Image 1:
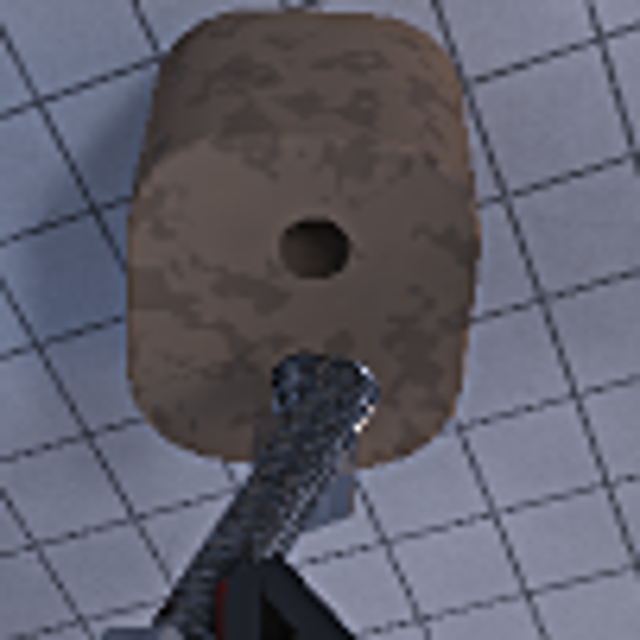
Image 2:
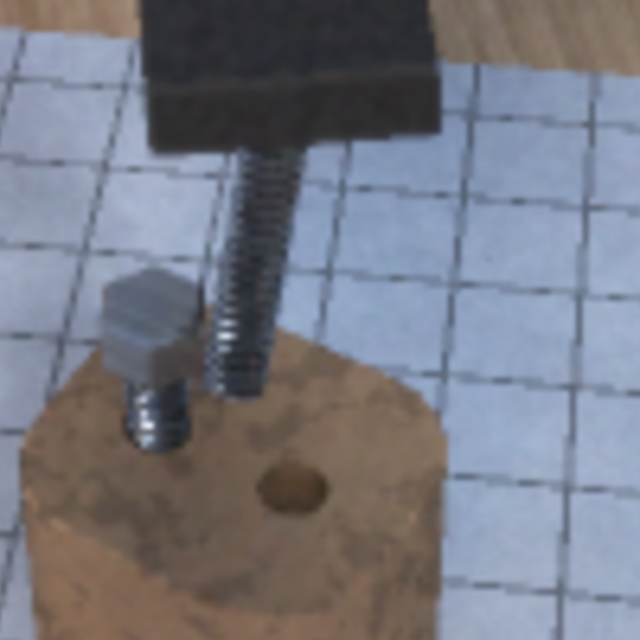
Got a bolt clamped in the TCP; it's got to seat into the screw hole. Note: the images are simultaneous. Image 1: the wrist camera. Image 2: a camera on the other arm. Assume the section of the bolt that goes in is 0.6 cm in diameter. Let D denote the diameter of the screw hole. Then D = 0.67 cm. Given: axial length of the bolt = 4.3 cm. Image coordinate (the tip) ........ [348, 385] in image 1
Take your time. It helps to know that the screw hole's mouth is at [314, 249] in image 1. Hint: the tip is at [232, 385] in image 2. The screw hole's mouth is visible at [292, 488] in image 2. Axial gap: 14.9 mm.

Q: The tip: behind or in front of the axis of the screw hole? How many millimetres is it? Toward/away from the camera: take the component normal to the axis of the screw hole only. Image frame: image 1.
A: 4 mm behind

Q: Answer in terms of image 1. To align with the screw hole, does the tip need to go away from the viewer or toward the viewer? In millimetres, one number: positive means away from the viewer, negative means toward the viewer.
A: -4

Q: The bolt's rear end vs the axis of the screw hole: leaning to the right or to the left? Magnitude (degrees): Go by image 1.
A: 20.2 deg left

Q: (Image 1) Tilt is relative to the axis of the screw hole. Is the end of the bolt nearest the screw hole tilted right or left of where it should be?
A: right
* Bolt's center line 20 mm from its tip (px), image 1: [258, 529]
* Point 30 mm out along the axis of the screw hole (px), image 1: [309, 455]
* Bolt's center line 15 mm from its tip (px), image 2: [258, 237]
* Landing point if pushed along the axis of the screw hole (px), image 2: [235, 494]
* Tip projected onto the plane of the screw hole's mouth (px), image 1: [347, 290]
